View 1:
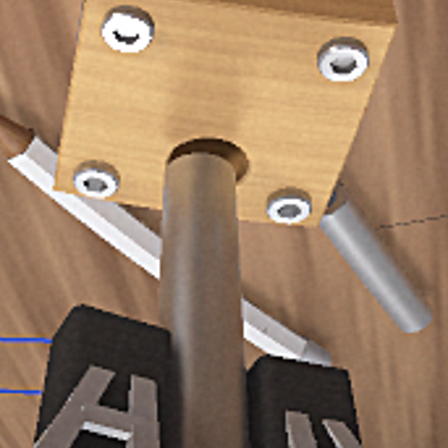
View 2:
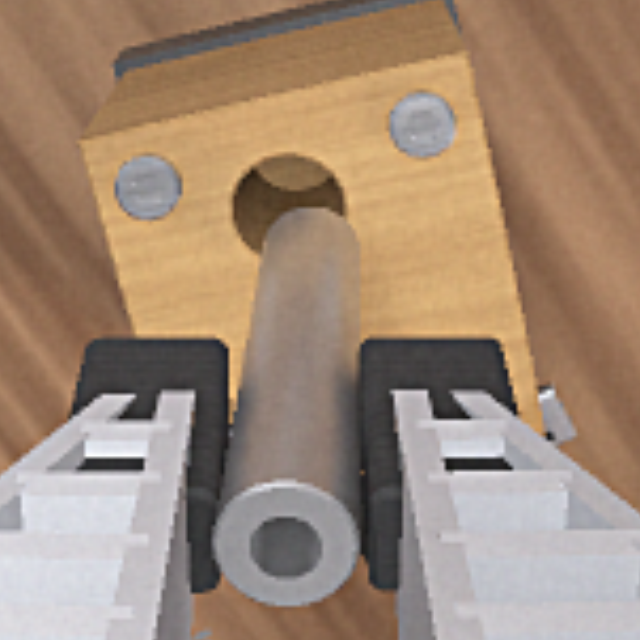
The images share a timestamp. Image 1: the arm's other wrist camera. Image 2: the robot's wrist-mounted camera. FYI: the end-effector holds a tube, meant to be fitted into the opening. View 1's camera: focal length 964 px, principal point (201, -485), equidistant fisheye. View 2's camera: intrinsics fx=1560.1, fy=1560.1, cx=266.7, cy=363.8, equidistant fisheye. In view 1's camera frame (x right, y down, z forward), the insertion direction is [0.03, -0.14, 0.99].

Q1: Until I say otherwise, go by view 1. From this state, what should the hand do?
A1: Swing the tube's back end 2° further from the camera, pivoting on its tip. Shift the tube 1 mm to the right and 3 mm further from the camera. Then guide it straight in.
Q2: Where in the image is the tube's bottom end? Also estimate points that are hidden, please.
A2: (199, 177)
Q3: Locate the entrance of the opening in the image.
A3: (208, 166)
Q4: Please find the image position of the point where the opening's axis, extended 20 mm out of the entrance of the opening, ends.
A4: (204, 281)
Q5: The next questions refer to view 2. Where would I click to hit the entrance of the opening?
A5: (288, 211)
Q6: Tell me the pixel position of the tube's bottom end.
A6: (311, 253)
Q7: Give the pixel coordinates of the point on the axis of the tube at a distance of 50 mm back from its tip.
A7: (286, 535)
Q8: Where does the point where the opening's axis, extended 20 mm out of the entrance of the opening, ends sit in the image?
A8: (281, 279)
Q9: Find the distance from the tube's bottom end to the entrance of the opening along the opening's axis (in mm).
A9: 5 mm
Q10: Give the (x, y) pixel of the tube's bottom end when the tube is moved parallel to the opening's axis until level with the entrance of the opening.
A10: (312, 237)
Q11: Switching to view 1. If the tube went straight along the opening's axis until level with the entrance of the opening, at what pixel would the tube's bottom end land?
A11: (200, 150)
